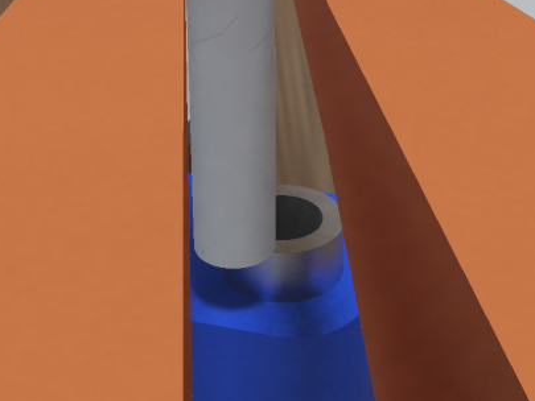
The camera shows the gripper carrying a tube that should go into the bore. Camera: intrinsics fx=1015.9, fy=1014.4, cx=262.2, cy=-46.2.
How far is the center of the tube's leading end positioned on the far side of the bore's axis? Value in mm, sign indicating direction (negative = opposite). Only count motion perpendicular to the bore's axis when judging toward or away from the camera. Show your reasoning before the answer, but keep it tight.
Leading end at [234, 244], bore at [282, 216]
Gap along the axis ≈ 0.2 mm
Pushed straight in, it lands at [235, 245]
Its miss has a component of 27.6 px closer to the camera
Scale that way ≈ 3.25 px/mm
Offset = 27.6 / 3.25 = 8.5 mm
=> -8.5
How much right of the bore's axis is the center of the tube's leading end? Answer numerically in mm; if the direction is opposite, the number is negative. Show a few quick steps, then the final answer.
Leading end at [234, 244], bore at [282, 216]
Gap along the axis ≈ 0.2 mm
Pushed straight in, it lands at [235, 245]
Its miss has a component of 47.4 px left
Scale that way ≈ 5.81 px/mm
Offset = 47.4 / 5.81 = 8.2 mm
=> -8.2
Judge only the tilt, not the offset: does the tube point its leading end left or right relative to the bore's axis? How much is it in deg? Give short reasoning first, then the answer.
Leading end at [234, 244]
30 mm back along its center line: [232, 81]
If it were straight, that would be at [232, 80]
The difference has a component of 0.0 px left
At about 6.28 px/mm, that's 0.0 / 6.28 = 0.0 mm
Its rear end leans asin(0.0 / 30) = 0° that way
=> 0°
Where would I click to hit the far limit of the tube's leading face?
[235, 221]
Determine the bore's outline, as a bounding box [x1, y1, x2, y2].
[241, 195, 322, 239]
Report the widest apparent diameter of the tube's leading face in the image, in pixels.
81
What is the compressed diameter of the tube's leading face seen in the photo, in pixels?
47
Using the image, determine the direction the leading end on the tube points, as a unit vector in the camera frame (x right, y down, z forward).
[0.01, 0.95, 0.31]
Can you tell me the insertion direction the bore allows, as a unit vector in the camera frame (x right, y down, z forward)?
[0.01, 0.95, 0.30]
